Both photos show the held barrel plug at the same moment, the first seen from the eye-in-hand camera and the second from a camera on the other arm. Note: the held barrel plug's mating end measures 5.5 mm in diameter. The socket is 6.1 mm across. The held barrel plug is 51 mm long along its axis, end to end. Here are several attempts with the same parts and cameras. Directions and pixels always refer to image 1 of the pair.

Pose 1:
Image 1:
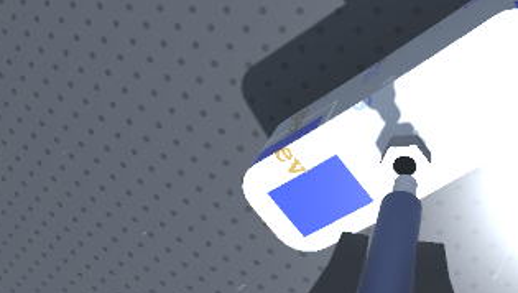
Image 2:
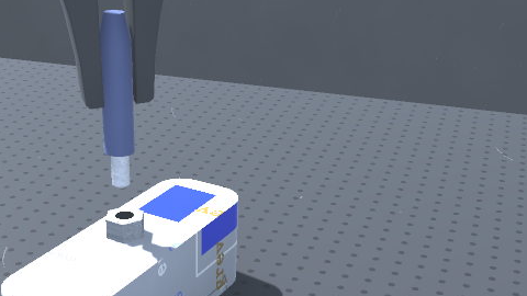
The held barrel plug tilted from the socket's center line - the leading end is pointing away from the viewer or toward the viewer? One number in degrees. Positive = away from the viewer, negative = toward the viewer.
-2
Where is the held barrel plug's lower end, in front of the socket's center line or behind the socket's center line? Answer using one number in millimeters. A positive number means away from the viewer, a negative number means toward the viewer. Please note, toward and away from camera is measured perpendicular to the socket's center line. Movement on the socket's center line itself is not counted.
-1.4
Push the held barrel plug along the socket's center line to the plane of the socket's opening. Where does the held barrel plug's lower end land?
(409, 161)

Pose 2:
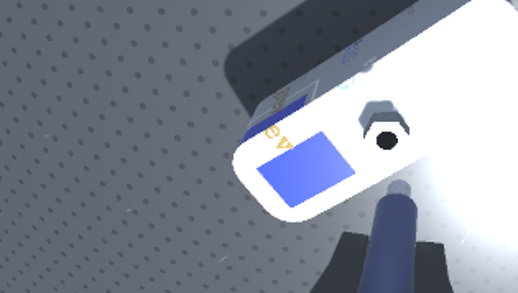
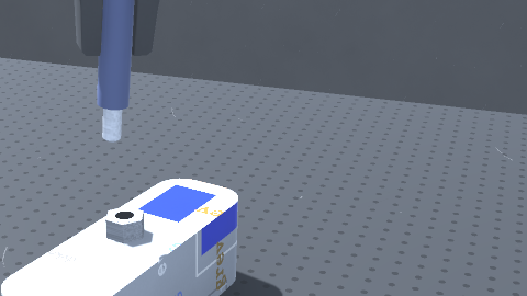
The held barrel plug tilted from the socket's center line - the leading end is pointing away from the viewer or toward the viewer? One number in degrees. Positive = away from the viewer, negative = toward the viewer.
+5
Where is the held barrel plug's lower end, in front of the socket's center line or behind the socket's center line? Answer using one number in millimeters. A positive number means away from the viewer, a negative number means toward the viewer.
-0.7
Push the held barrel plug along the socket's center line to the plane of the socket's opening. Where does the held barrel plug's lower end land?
(397, 138)

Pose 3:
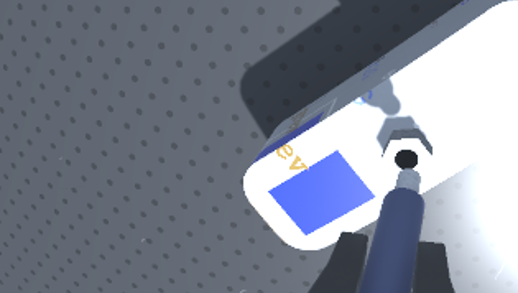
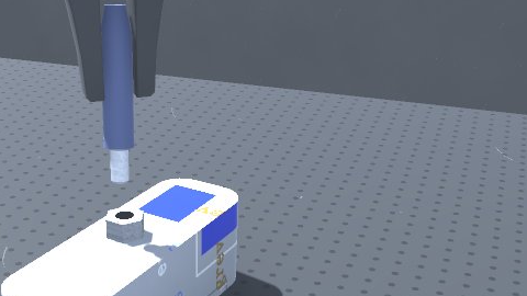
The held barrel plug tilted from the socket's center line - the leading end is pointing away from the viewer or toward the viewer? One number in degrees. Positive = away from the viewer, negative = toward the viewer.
-9
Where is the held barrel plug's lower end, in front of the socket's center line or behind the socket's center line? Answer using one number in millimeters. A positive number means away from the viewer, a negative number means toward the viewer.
-1.4
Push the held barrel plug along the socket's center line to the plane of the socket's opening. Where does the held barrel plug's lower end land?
(411, 154)

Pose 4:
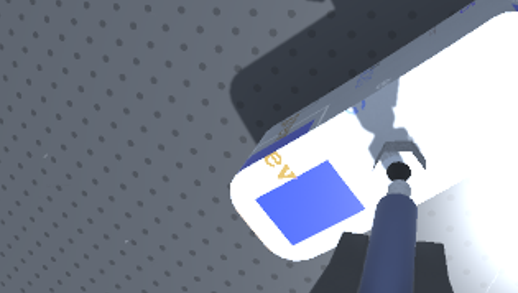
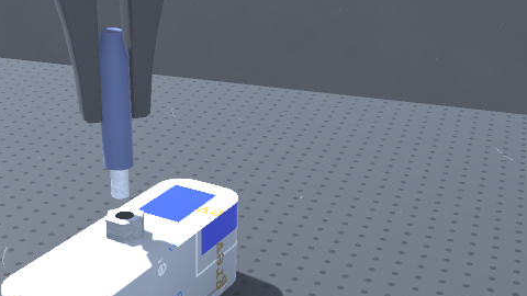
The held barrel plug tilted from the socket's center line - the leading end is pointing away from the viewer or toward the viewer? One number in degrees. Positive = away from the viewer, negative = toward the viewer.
0
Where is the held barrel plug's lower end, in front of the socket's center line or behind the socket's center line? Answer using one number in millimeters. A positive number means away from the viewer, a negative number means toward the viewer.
+1.3
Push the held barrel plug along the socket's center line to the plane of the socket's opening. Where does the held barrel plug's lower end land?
(400, 177)

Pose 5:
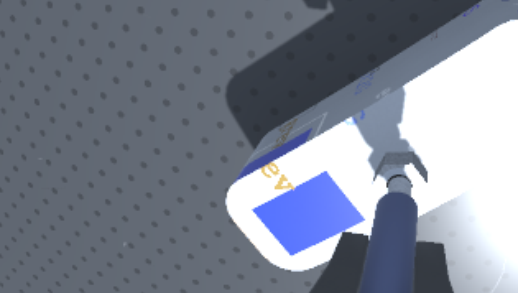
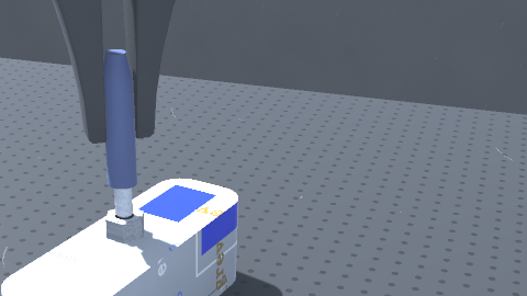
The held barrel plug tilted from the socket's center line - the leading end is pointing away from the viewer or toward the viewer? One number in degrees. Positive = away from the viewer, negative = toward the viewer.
0
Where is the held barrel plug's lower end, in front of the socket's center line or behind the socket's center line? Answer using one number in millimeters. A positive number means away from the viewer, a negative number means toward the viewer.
-0.2
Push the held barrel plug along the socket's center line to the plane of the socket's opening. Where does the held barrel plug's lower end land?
(400, 184)

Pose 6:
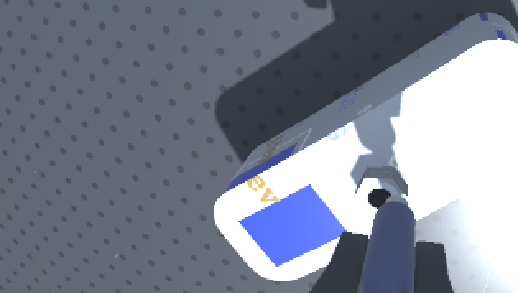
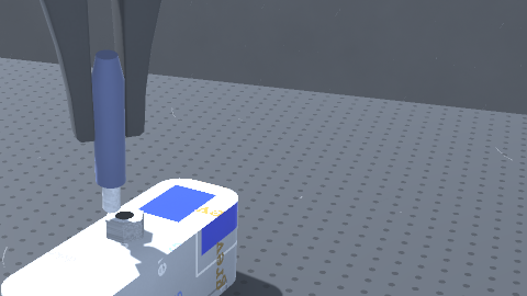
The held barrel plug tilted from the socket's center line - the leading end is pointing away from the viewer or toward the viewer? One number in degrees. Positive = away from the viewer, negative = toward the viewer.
+10
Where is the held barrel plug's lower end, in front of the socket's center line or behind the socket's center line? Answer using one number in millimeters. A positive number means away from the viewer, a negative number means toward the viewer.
-0.8
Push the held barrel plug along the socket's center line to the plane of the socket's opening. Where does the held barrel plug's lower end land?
(397, 198)
